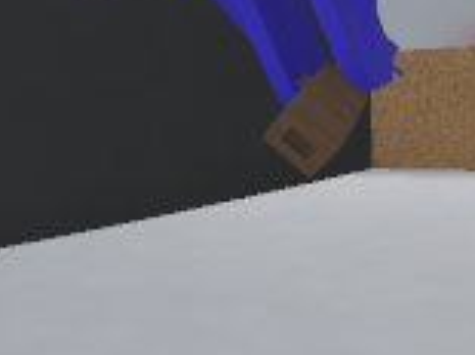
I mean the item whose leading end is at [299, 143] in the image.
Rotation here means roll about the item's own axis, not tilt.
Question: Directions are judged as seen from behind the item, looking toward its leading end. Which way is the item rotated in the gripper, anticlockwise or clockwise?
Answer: clockwise
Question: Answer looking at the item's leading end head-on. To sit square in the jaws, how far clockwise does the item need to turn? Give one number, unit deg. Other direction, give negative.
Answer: 22
